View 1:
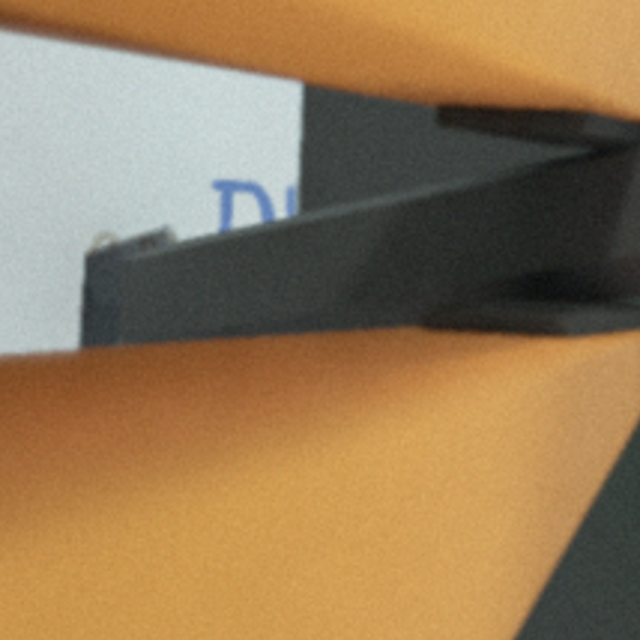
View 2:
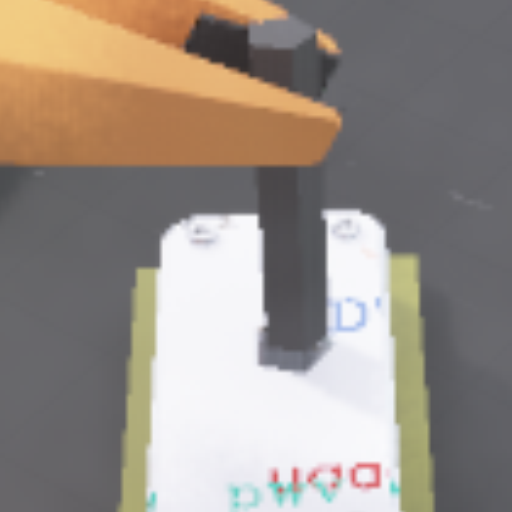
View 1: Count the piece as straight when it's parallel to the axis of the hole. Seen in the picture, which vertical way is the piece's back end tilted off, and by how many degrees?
Up, 7°
